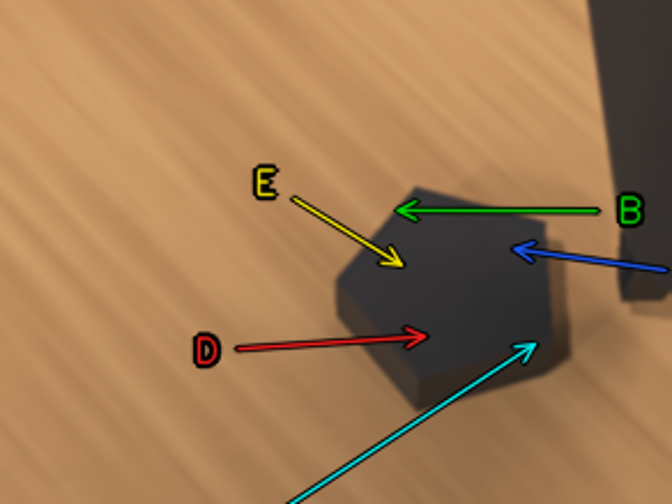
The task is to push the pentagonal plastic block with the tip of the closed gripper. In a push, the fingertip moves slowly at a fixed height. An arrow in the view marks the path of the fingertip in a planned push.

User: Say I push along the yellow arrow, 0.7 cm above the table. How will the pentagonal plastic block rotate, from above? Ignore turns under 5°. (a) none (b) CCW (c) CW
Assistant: a
